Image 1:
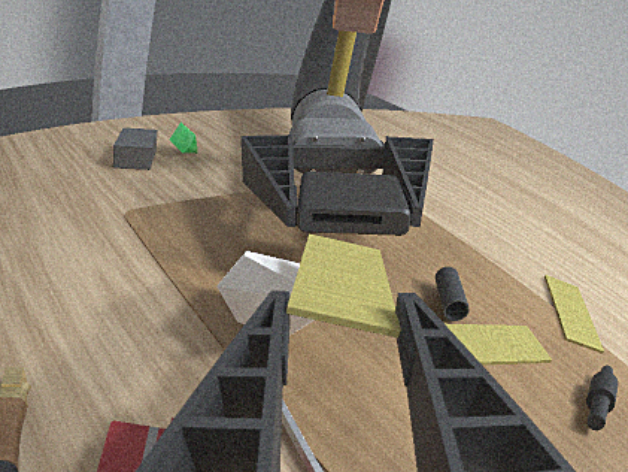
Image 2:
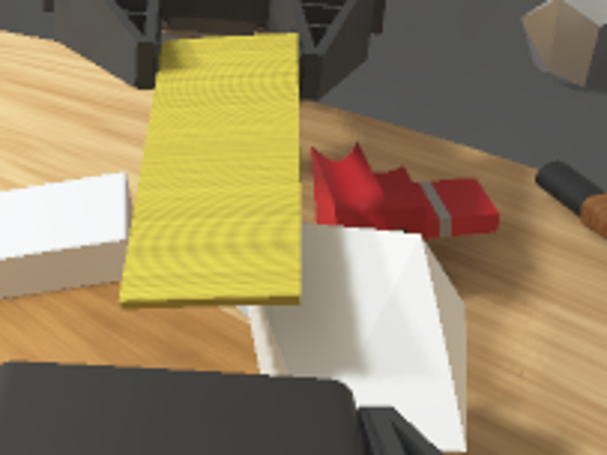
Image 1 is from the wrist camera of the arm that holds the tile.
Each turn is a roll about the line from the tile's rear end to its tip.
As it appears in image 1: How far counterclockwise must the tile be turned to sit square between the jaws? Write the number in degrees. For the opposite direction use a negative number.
11
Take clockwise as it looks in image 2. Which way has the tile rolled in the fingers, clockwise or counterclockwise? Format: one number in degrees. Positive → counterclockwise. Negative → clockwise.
11
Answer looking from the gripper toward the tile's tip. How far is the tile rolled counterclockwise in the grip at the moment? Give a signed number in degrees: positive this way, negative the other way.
-11
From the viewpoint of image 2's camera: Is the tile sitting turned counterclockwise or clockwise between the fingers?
counterclockwise
